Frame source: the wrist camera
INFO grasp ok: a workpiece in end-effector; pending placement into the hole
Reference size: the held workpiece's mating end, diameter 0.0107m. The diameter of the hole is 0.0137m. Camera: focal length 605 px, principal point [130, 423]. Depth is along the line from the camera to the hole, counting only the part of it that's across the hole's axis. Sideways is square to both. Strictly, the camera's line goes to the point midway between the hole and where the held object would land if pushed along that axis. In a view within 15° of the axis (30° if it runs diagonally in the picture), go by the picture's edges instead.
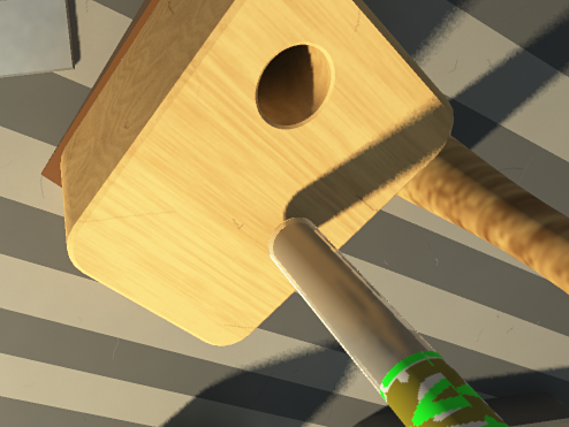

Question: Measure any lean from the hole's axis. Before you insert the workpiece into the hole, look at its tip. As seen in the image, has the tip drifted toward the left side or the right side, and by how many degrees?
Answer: The left side, 7 degrees
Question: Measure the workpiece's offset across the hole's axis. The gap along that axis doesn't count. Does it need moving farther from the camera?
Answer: No.
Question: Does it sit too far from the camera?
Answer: Yes.
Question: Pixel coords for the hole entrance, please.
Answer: [295, 87]
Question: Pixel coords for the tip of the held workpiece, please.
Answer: [289, 238]
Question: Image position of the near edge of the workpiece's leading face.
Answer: [279, 224]
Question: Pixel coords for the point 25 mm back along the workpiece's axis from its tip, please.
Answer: [349, 306]
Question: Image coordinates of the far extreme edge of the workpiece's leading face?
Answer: [299, 252]
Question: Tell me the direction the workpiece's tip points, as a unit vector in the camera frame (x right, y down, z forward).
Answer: [-0.26, -0.70, 0.66]
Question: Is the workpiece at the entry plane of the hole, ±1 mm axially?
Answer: No
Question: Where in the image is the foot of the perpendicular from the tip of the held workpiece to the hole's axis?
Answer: [302, 97]
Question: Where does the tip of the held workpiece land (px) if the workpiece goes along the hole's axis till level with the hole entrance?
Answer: [283, 227]
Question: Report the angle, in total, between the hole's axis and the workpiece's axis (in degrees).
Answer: 9
